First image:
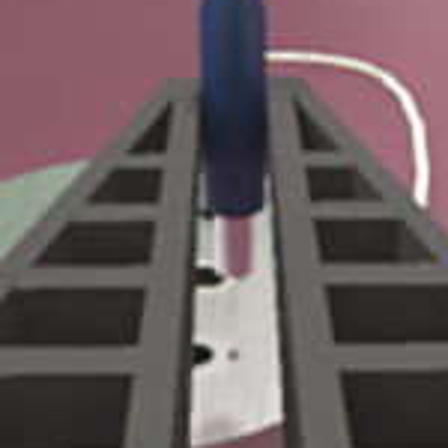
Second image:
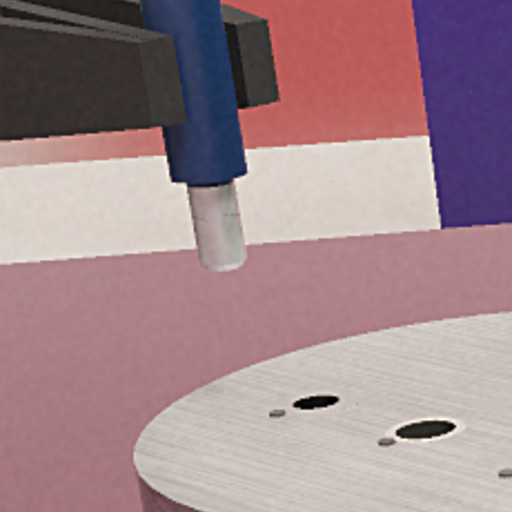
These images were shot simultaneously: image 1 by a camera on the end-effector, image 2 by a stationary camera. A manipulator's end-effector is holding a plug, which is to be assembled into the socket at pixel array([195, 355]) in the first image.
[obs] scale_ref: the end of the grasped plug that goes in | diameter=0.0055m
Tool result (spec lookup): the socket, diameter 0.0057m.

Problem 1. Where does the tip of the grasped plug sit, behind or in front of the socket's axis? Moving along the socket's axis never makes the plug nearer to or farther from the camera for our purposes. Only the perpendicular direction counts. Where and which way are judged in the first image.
In front
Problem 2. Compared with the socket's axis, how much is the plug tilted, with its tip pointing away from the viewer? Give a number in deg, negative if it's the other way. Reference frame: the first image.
0
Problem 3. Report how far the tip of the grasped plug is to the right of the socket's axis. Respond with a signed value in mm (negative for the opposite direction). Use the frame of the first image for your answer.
6.0
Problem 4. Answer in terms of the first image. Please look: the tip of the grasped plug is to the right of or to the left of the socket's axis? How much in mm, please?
Right, 6.0 mm
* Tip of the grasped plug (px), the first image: (235,272)
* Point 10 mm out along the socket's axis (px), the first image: (194,298)
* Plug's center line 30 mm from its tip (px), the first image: (233,74)
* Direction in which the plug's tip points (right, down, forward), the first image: [0.01, 0.93, 0.37]
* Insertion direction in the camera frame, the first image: [0.01, 0.93, 0.37]
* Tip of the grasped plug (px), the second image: (224,267)
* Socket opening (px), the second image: (316,402)
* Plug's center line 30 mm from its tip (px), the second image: (182,12)
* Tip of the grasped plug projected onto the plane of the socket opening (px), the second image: (248,410)
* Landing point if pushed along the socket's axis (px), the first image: (236,377)
